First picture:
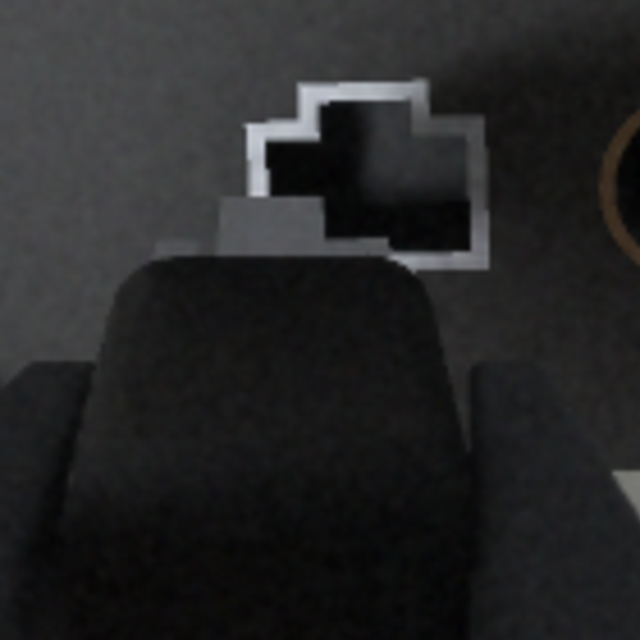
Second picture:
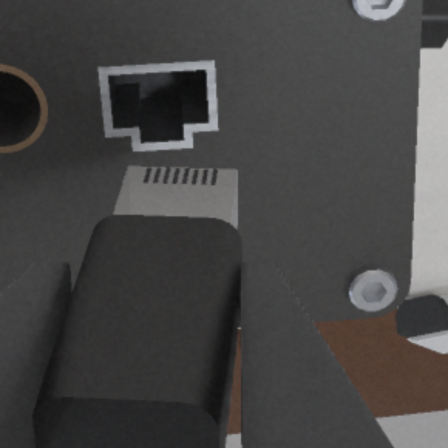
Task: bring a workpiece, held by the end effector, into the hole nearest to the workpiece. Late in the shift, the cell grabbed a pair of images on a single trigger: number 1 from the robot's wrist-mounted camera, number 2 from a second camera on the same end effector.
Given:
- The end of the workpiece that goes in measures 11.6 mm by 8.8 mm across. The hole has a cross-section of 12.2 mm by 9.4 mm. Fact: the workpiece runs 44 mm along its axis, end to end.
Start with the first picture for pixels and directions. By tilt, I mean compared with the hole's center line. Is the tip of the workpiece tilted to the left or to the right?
The tip is tilted to the left.
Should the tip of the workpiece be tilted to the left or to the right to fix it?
The tip should be tilted to the right.
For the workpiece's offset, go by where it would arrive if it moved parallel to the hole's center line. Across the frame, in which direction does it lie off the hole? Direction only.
left
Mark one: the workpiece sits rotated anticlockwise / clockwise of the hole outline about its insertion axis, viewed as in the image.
clockwise
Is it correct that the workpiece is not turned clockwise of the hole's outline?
No
